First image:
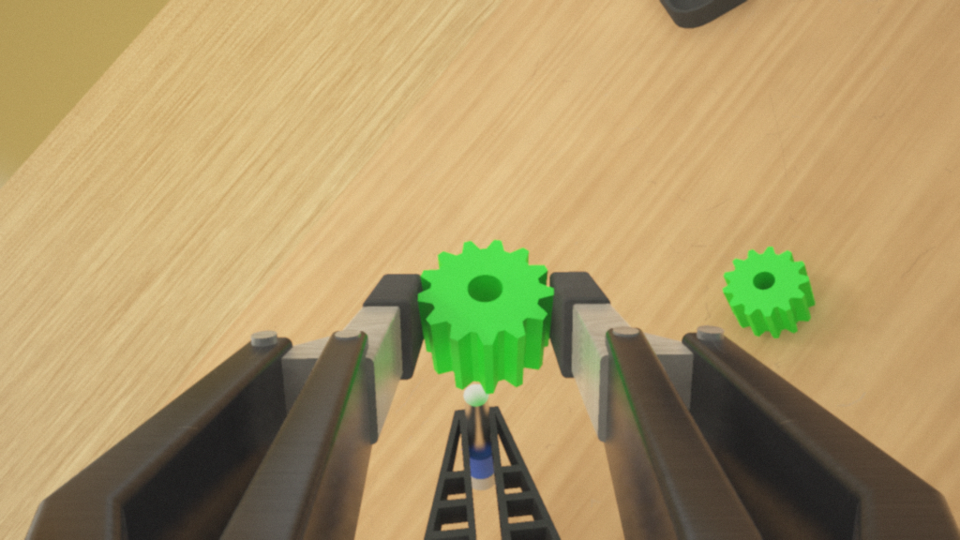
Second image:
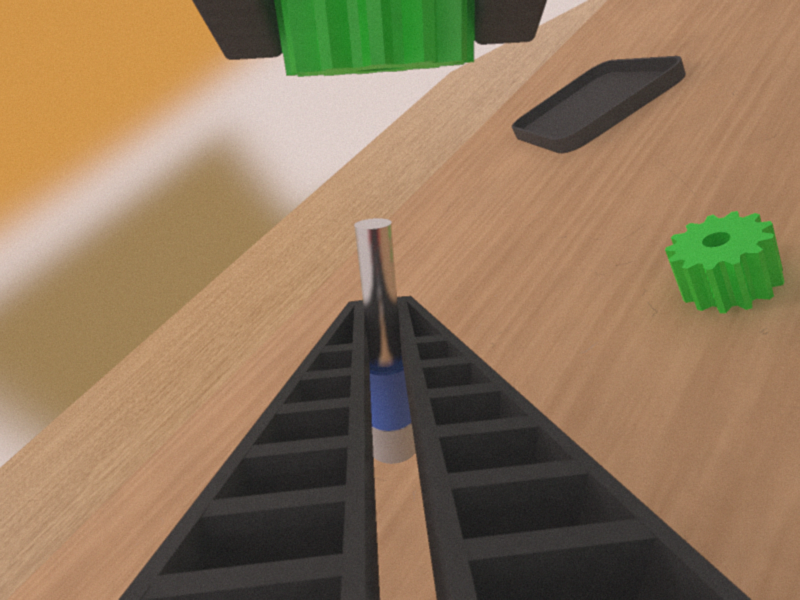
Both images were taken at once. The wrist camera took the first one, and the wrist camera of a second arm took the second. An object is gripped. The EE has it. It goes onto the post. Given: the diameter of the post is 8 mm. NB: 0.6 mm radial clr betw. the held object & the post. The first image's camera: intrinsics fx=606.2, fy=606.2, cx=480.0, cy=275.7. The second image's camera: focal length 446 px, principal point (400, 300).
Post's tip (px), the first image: (476, 395)
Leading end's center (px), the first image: (486, 339)
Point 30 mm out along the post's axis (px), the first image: (472, 341)
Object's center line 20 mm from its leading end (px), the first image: (485, 295)
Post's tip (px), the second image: (372, 223)
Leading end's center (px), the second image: (380, 69)
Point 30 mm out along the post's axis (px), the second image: (358, 66)
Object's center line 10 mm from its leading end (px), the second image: (375, 6)
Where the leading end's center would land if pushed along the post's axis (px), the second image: (391, 221)
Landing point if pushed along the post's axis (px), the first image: (488, 391)
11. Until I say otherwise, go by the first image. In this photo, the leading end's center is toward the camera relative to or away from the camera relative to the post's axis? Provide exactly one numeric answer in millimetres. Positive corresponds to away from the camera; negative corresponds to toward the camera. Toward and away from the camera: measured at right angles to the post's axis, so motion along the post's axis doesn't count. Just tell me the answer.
0.9
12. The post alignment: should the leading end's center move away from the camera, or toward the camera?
Toward
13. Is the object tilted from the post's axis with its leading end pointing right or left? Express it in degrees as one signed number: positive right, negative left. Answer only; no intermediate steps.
0
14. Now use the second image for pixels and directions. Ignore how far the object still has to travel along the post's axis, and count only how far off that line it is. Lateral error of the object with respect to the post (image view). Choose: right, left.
Right
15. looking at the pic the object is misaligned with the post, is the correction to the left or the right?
to the left
